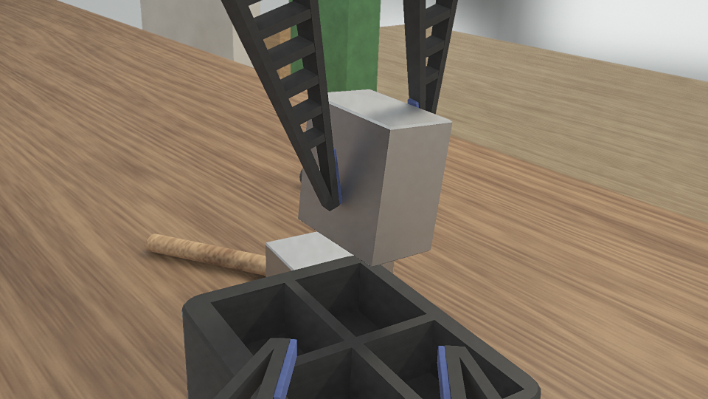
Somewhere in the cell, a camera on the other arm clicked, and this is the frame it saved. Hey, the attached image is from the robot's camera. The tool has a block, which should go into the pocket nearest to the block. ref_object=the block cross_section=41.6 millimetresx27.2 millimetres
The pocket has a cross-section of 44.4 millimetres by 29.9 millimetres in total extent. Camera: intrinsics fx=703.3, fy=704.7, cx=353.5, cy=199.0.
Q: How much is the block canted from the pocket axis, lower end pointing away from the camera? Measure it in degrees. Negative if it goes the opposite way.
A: -1

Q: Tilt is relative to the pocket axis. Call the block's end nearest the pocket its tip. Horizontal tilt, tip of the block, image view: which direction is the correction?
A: Right

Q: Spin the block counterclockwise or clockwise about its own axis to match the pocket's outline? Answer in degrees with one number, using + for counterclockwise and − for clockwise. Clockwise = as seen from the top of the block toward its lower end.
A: -7

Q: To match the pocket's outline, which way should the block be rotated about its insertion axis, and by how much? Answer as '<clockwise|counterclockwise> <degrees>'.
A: clockwise 7
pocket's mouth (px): [358, 296]
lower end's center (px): [362, 235]
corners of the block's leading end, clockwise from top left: [300, 220], [354, 209], [427, 251], [371, 267]
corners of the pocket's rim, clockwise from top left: [294, 280], [360, 262], [426, 313], [356, 337]
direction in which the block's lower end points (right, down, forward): [-0.11, 0.92, 0.37]
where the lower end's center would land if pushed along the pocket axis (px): [359, 298]
